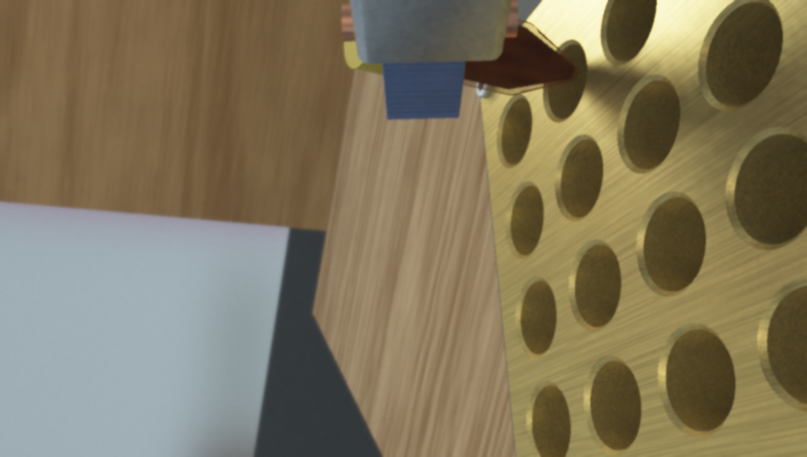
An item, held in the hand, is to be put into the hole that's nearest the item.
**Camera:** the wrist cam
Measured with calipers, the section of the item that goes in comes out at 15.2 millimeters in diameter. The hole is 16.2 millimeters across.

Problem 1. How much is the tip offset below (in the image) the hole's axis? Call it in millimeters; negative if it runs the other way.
-2.1
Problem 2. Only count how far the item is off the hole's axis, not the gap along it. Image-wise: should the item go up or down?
Down
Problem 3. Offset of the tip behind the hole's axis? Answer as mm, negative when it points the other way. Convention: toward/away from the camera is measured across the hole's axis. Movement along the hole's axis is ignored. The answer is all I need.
-3.4
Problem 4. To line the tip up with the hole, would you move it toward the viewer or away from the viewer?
away
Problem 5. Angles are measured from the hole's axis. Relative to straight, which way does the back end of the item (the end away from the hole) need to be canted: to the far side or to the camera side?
Far side
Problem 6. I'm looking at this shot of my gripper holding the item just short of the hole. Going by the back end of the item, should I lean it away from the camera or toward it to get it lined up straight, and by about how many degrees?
Away from the camera, 4.0°
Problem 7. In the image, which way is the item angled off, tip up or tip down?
Tip down
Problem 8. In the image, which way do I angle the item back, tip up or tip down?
Tip up
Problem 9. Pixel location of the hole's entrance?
(563, 81)
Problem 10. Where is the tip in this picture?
(572, 72)
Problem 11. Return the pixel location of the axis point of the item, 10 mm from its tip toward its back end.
(533, 62)
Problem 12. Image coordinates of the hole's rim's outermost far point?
(546, 77)
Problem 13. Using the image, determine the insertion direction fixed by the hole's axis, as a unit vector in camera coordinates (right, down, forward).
[0.94, 0.09, 0.34]
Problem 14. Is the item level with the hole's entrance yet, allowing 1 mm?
yes
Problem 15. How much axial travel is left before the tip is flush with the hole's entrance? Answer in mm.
0.3 mm
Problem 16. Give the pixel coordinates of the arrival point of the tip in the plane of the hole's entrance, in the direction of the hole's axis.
(574, 72)
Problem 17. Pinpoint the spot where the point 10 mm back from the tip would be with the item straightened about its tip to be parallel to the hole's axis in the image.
(530, 65)
